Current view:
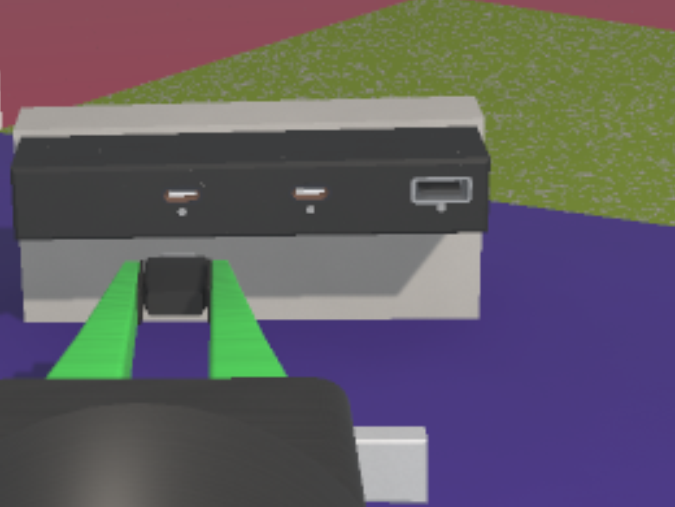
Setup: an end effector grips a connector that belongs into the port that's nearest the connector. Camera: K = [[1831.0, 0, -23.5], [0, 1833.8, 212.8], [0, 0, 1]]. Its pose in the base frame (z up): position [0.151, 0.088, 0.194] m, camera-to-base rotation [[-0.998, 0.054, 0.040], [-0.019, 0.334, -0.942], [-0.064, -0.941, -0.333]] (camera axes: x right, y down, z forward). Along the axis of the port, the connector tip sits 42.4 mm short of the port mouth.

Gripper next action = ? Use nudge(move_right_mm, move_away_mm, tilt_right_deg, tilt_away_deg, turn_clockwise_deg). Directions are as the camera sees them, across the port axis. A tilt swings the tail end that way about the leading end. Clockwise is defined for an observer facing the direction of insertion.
nudge(-0.1, -0.1, 0, 0, 0)

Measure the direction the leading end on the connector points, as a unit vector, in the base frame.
[-0.11, -0.99, 0.00]

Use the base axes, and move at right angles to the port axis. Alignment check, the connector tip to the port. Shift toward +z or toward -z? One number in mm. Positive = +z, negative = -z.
0

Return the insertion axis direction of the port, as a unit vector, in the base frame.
[-0.11, -0.99, 0.00]

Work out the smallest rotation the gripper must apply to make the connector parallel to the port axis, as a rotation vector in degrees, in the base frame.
[0, 0, 0]

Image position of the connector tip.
(177, 257)

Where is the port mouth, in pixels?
(181, 195)

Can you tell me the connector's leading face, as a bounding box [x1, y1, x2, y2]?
[159, 252, 196, 263]

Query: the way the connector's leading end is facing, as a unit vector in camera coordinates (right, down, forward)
[0.13, -0.34, 0.93]

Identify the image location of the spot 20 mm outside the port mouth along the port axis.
(179, 223)

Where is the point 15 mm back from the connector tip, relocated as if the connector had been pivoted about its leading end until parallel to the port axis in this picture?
(176, 282)

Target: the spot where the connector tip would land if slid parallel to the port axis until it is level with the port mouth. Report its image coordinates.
(182, 195)

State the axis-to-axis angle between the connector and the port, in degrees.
0
